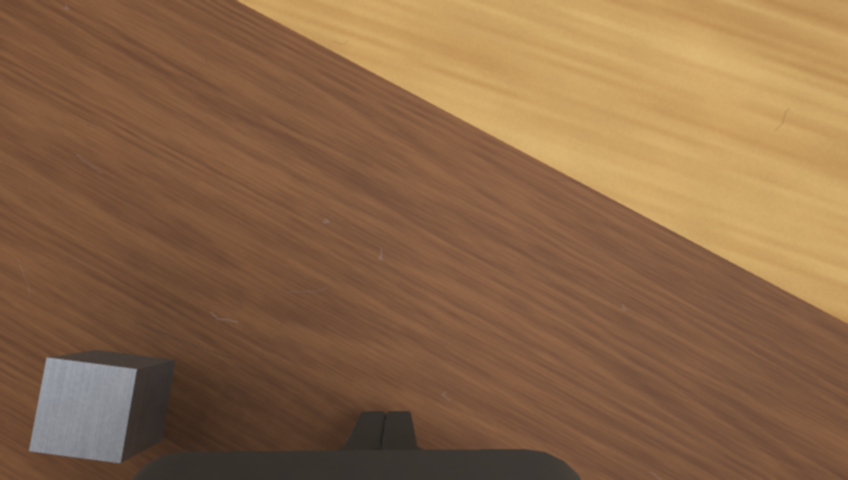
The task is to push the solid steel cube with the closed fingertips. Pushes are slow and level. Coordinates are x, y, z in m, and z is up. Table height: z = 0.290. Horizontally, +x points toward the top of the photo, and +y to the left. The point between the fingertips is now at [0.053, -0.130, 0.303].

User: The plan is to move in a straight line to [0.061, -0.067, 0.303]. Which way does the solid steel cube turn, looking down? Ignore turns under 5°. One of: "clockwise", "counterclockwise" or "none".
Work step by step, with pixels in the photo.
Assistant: The push goes from [386, 440] to [134, 407].
In the photo, it goes mostly left.
The center of mass is at [107, 401]. Projected to the push's height, it's at [103, 403].
The push's line passes through the center of mass.
Pushing left, through the center of mass, slides it with almost no turn.
Answer: none

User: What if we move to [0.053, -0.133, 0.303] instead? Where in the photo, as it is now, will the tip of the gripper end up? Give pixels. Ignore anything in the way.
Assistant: [397, 440]

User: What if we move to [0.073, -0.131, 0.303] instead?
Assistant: [388, 358]

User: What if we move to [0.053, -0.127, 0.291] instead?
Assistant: [375, 430]

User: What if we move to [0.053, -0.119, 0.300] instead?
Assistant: [343, 437]
